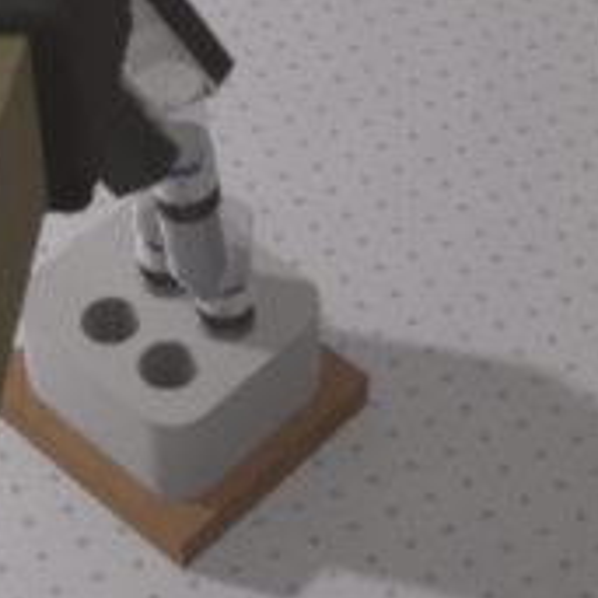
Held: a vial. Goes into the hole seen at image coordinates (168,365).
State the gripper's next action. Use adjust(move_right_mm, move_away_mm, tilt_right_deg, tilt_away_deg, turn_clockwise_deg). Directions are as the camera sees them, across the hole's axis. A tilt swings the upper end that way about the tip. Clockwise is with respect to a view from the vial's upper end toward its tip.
adjust(-8.5, 0.2, 6, -2, 0)
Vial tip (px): [209, 300]
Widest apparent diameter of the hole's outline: 63 px
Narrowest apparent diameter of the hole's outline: 50 px
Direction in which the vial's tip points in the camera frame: [0.06, 0.78, 0.62]
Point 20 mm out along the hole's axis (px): [163, 300]
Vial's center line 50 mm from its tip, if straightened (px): [201, 108]
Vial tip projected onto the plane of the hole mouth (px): [212, 363]
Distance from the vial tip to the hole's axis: 8 mm
